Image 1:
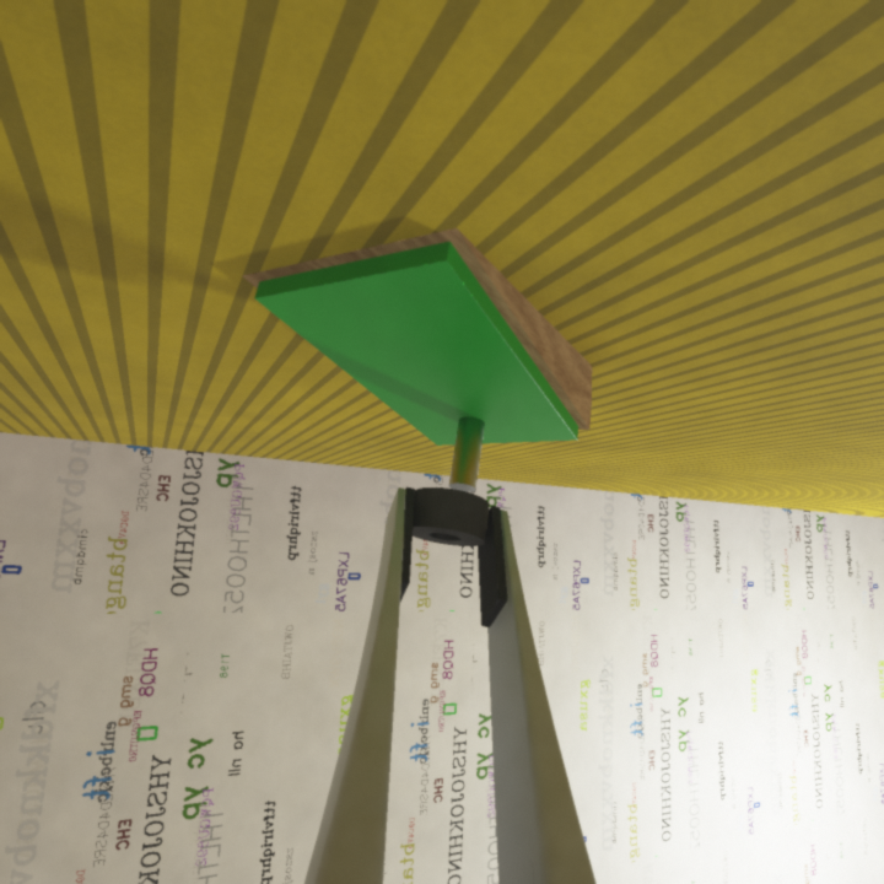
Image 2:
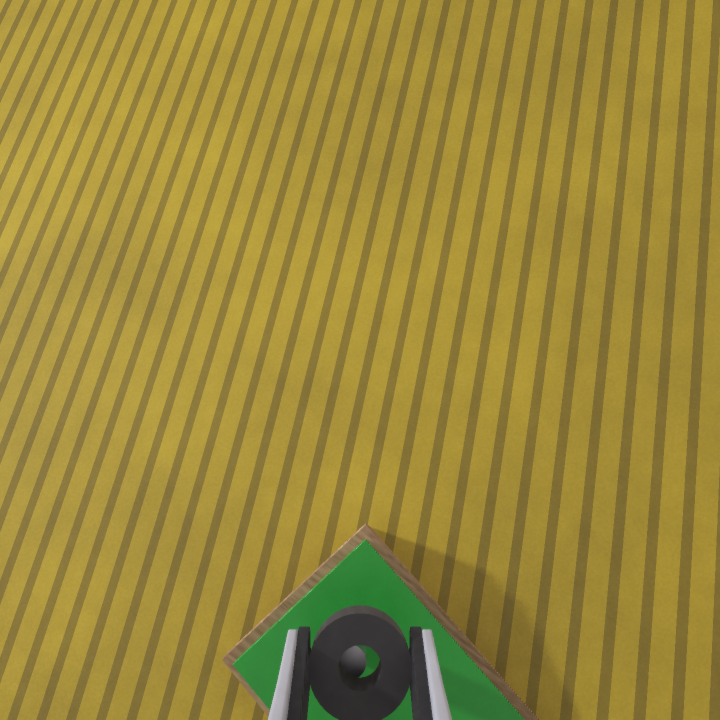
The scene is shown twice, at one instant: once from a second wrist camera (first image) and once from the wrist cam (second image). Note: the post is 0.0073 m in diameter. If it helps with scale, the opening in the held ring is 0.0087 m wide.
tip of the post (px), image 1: (462, 487)
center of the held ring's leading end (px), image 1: (450, 498)
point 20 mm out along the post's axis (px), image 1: (451, 562)
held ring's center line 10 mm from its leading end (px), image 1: (444, 535)
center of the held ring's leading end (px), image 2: (359, 655)
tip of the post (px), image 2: (349, 662)
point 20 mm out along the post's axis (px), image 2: (348, 689)
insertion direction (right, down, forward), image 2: [0.00, 0.19, 0.98]
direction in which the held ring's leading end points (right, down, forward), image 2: [0.00, 0.20, 0.98]
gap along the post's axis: 3.1 mm
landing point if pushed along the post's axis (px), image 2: (359, 652)
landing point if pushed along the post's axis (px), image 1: (452, 487)
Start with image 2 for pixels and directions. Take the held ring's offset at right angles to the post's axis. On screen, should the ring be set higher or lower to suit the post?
lower
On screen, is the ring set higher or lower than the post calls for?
higher
